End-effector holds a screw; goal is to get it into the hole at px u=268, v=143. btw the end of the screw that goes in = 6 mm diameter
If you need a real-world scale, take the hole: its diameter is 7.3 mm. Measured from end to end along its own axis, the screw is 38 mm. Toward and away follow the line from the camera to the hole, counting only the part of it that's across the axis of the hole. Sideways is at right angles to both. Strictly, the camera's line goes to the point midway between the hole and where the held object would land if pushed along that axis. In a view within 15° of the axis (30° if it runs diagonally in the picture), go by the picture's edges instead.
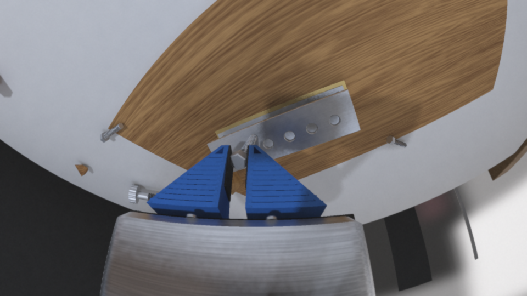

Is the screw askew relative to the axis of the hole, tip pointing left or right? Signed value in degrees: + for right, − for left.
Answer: 0

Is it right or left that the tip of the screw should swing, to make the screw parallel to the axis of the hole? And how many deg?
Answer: 0°

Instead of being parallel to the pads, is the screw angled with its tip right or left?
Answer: Right

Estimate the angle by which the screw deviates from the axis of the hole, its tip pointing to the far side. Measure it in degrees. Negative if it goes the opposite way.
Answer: 0
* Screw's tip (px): [253, 138]
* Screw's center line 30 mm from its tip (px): [241, 156]
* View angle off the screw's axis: 26°
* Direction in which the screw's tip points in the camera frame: [0.19, -0.40, 0.90]
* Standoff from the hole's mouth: 2.1 mm
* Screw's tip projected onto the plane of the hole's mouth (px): [254, 137]
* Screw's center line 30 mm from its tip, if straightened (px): [241, 156]
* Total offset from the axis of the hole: 11.5 mm
